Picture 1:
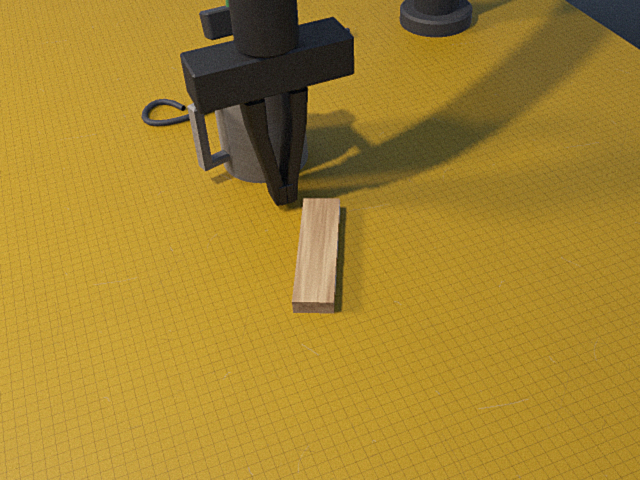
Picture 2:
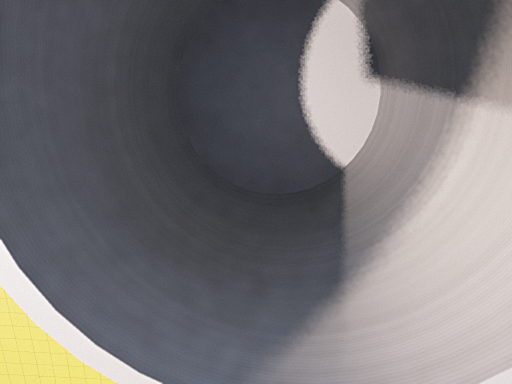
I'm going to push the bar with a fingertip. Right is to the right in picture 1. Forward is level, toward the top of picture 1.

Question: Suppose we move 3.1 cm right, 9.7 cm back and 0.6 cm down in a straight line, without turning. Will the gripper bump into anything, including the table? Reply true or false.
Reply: true
